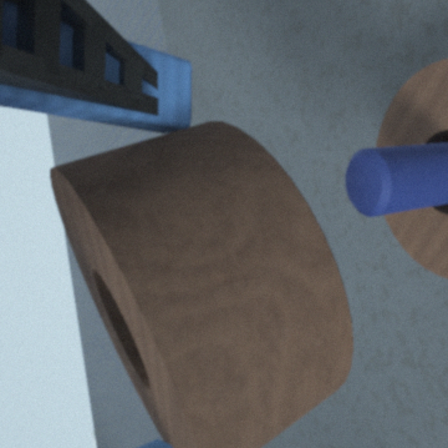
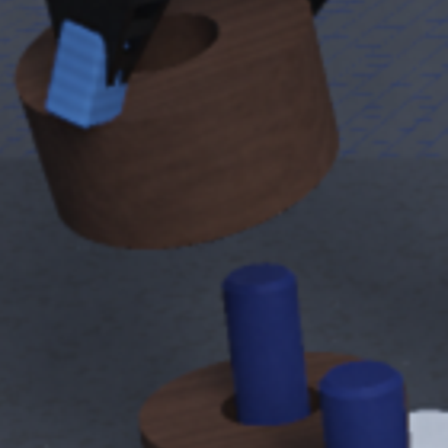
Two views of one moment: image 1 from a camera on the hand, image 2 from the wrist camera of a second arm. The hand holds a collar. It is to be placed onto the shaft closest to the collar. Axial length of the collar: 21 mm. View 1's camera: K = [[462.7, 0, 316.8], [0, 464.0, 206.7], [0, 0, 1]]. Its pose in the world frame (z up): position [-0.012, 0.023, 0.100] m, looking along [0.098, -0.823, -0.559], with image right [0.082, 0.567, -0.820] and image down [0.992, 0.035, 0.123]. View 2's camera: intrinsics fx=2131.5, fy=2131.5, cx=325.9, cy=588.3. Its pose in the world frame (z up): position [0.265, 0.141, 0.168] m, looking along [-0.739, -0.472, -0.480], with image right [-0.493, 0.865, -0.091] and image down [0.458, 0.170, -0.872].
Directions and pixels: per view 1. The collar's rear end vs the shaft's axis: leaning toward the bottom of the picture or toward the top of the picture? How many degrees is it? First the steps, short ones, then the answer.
Leading end at (256, 261)
20 mm back along its center line: (131, 323)
If it were straight, that would be at (121, 289)
The difference has a component of 35.9 px toward the bottom of the picture
At about 7.54 px/mm, that's 35.9 / 7.54 = 4.8 mm
Its rear end leans asin(4.8 / 20) = 14° that way, so its leading end points toward the top of the picture
=> down, 14°
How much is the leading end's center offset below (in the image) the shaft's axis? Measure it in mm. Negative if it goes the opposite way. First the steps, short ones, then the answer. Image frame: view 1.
Leading end at (256, 261), shaft at (362, 183)
Gap along the axis ≈ 20.8 mm
Pushed straight on, it lands at (358, 239)
Its miss has a component of 54.9 px toward the bottom of the picture
Scale that way ≈ 5.6 px/mm
Offset = 54.9 / 5.6 = 9.8 mm
=> +9.8
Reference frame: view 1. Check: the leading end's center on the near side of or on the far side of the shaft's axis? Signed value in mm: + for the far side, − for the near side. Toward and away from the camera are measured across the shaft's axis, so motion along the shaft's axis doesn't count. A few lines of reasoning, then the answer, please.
View 1: leading end at (256, 261), shaft at (362, 183)
View 2: leading end at (196, 168), shaft at (257, 274)
Let g be the gap along the axis, d the offset away from view 1's camera, and s the offset downward in view 1
s ≈ 9.8 mm
In view 1 it looks 17.9 mm out along the axis: 0.77 g + 0.64 d - 0.05 s = 17.9
In view 2 it looks -7.5 mm across the axis (right is positive): -0.91 d - 0.42 s = -7.5
Solving: g = 20.8 mm, d = 3.7 mm
=> +3.7
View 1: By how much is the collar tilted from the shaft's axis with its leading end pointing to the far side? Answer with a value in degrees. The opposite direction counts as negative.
-2
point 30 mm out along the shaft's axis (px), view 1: (198, 203)
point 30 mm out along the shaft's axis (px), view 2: (237, 91)
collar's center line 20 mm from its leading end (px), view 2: (164, 51)
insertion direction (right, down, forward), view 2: [0.09, 0.87, 0.48]
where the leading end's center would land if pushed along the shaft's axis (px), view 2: (212, 295)
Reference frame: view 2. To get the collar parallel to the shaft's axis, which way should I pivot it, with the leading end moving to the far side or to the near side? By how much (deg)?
near side, 12°
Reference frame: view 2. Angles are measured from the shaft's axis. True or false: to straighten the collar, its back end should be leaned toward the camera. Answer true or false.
false
